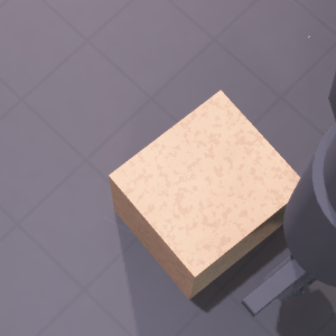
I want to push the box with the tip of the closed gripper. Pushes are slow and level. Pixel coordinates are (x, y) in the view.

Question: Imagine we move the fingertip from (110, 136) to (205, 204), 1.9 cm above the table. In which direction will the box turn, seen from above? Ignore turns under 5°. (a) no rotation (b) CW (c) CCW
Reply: a
